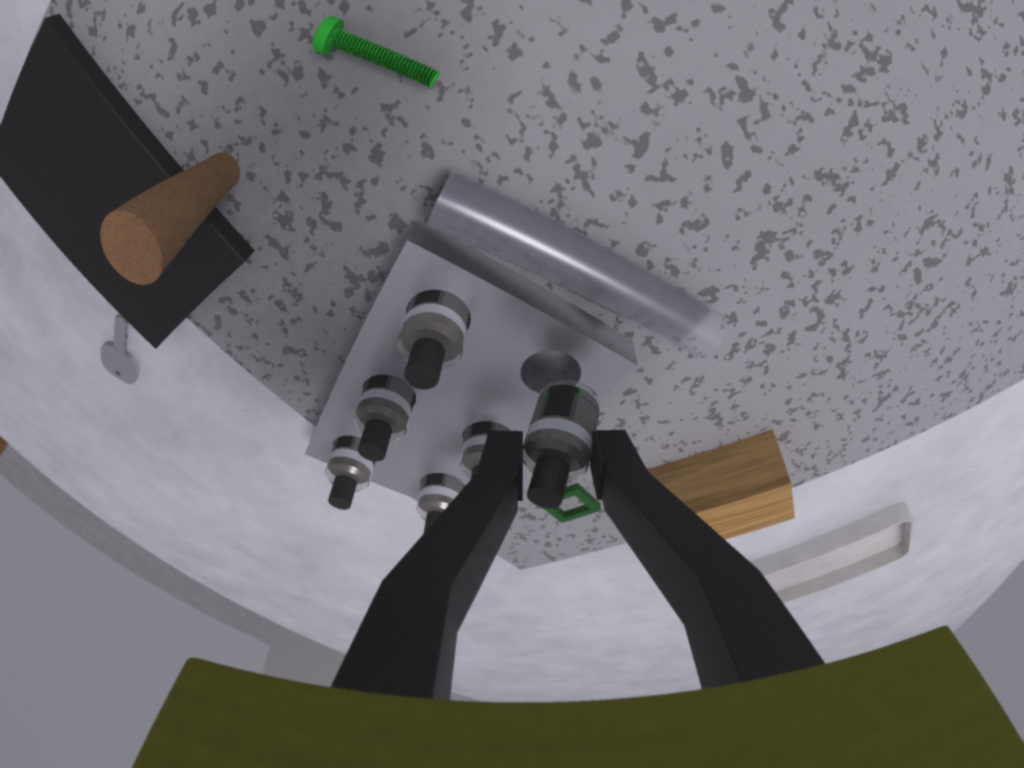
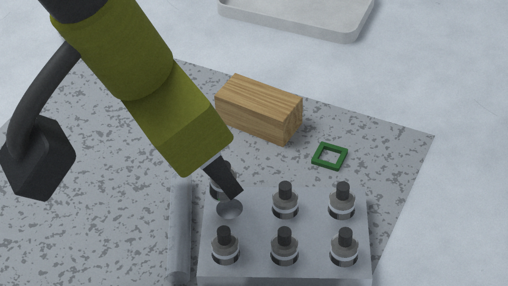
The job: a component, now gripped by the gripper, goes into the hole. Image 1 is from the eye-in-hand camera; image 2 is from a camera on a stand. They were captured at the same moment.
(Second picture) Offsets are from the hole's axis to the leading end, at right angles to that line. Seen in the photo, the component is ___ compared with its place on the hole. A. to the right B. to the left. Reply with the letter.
B

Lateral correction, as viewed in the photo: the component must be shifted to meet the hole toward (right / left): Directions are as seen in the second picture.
Right

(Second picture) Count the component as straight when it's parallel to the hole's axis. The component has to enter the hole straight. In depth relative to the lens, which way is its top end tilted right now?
Toward the lens

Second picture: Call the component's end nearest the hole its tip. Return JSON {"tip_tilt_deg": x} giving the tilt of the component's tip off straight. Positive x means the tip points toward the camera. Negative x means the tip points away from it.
{"tip_tilt_deg": -11}

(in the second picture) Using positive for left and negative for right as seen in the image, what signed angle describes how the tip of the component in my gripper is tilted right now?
5°

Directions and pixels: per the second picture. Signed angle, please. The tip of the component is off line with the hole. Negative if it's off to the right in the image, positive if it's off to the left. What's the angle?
5°

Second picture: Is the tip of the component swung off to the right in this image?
No.

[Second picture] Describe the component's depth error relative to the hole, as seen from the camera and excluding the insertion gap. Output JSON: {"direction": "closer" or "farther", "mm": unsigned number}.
{"direction": "farther", "mm": 5.3}

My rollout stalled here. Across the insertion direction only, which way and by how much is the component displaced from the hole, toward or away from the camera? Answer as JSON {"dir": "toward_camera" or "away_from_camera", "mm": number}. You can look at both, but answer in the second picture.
{"dir": "away_from_camera", "mm": 5.3}
